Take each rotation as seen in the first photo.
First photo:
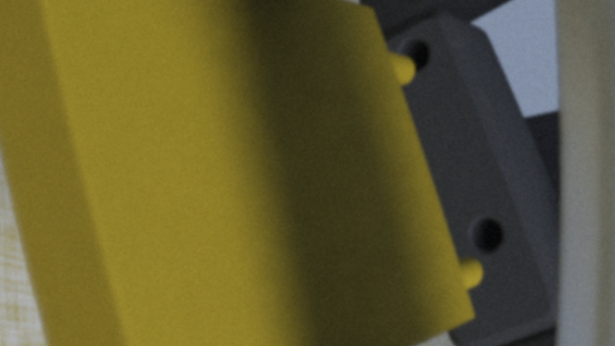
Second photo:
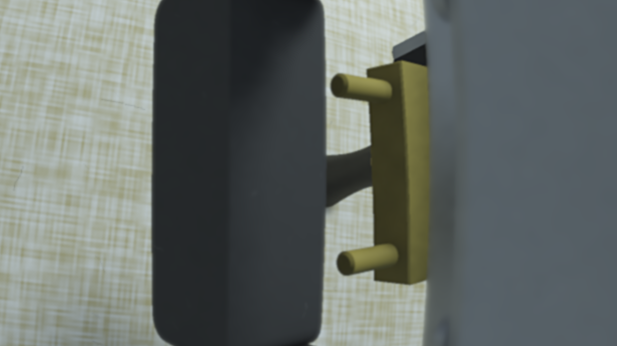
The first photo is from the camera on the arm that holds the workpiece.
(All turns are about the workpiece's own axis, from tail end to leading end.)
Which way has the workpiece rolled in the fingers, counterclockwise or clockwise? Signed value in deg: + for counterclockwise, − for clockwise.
+19
